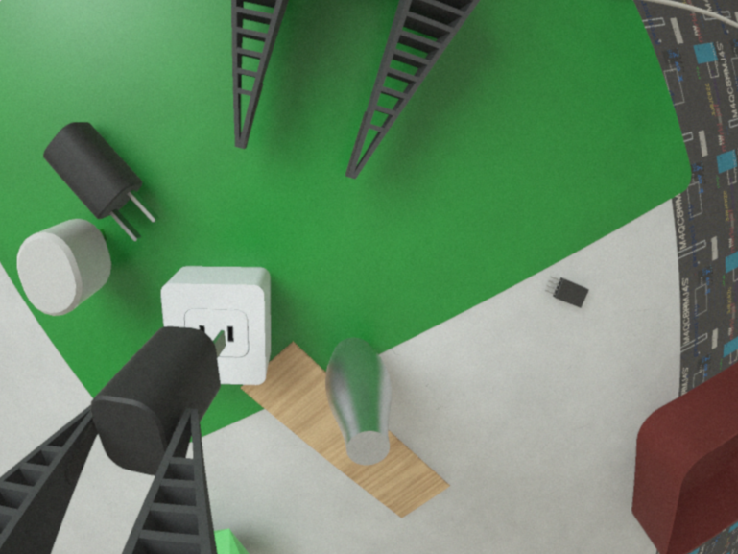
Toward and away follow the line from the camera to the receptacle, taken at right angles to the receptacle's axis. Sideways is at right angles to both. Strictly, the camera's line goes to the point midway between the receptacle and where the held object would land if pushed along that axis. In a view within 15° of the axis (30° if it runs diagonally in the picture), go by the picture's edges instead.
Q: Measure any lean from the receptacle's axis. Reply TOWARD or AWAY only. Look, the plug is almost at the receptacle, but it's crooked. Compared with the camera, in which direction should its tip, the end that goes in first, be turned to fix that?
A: AWAY
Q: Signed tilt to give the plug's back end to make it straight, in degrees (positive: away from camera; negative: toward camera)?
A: -9°
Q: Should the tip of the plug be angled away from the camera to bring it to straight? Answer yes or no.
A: yes
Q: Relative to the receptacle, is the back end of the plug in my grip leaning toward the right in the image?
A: No
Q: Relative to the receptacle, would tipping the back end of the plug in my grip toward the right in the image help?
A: Yes
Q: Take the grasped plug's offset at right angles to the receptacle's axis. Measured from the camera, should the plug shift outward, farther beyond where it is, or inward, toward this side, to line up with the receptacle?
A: Outward
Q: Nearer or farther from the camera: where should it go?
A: farther
